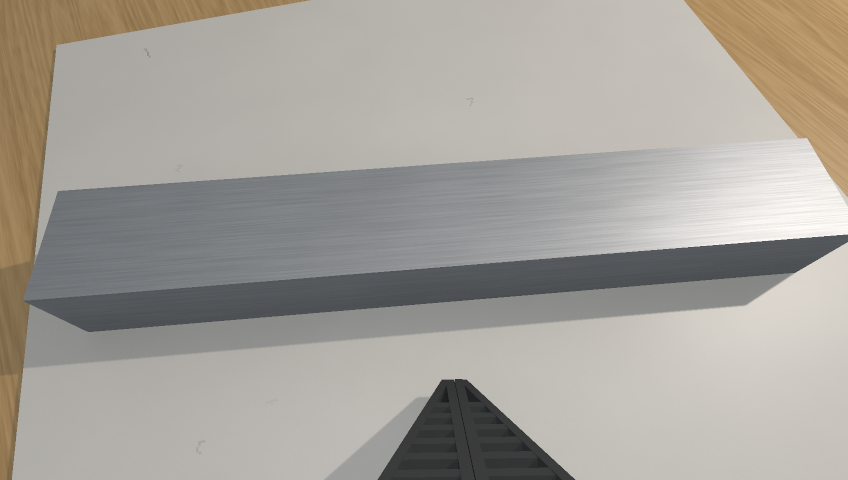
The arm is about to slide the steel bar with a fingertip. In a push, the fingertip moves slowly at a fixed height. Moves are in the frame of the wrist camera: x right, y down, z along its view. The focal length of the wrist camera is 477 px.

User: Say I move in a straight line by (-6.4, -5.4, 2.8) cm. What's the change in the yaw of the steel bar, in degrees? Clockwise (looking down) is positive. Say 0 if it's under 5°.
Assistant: 16
